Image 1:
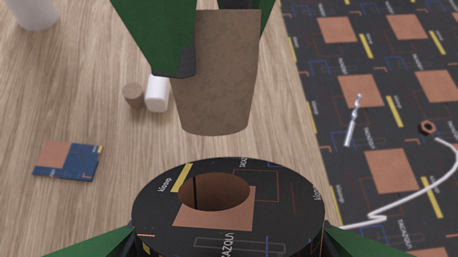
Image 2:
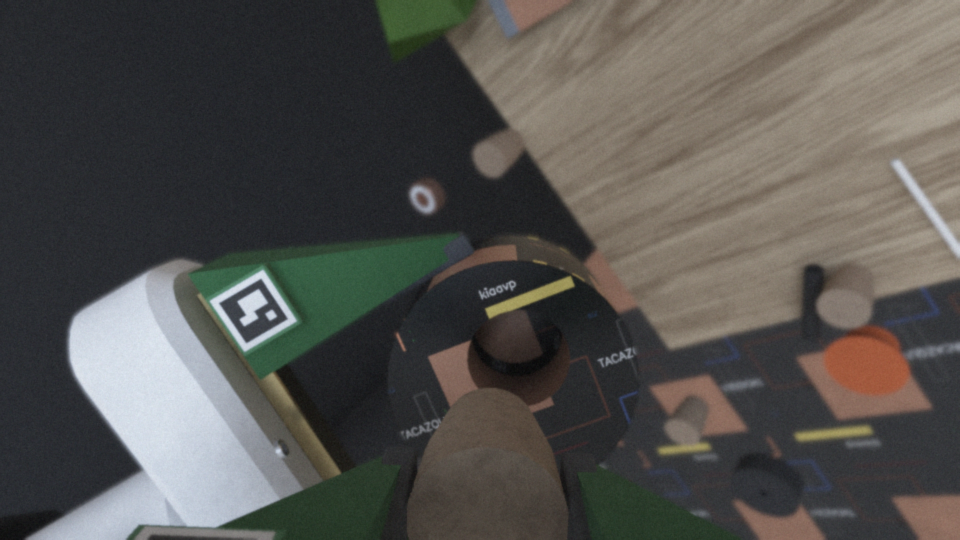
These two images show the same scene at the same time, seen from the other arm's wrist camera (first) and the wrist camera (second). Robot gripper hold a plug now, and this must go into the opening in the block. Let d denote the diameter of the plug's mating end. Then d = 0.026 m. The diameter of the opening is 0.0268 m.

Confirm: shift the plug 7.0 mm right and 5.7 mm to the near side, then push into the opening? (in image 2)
Yes. It's already straight, so go ahead.
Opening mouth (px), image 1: (214, 189)
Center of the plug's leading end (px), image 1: (214, 124)
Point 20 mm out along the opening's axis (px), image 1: (212, 140)
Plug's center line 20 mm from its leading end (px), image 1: (212, 58)
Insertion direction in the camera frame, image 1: [0.02, 0.94, 0.35]
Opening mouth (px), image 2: (518, 359)
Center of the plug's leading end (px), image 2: (489, 431)
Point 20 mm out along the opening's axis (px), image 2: (520, 390)
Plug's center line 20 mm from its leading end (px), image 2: (488, 480)
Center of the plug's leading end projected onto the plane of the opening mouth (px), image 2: (491, 380)
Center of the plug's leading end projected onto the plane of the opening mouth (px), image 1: (217, 203)
